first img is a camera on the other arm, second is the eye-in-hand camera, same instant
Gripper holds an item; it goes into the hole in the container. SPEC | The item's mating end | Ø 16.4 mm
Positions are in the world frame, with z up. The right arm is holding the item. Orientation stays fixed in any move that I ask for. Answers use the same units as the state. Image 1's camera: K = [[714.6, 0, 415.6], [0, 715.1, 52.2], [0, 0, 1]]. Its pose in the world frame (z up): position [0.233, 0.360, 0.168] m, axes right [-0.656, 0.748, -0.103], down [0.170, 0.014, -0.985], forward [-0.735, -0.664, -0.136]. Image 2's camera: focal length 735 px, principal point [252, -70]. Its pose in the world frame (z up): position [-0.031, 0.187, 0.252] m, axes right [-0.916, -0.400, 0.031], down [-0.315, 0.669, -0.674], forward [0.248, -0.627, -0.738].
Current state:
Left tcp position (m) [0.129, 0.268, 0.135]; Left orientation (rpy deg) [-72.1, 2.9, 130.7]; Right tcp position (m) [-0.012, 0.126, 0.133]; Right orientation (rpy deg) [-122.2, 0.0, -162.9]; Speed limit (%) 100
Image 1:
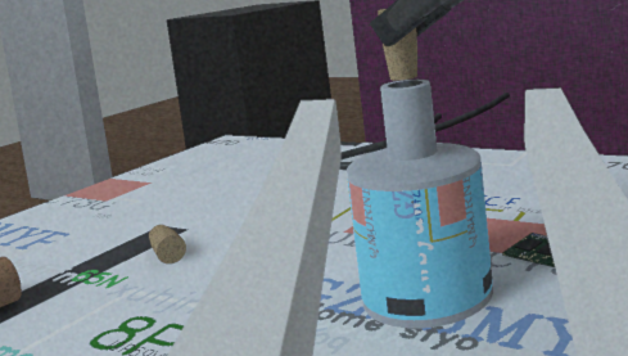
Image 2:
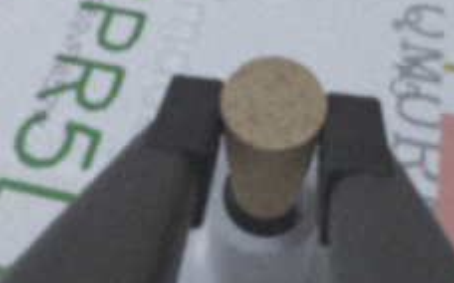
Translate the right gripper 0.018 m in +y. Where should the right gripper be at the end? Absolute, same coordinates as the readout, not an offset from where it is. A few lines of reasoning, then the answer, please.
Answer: Now at [-0.012, 0.126, 0.133]
Move by [0.000, 0.018, 0.000]
x: -0.012 + 0.000 = -0.012
y: 0.126 + 0.018 = 0.144
z: 0.133 + 0.000 = 0.133
So: [-0.012, 0.144, 0.133]
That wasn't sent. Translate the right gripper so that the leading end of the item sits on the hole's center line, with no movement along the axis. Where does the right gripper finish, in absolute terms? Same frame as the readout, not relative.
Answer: [-0.012, 0.126, 0.133]
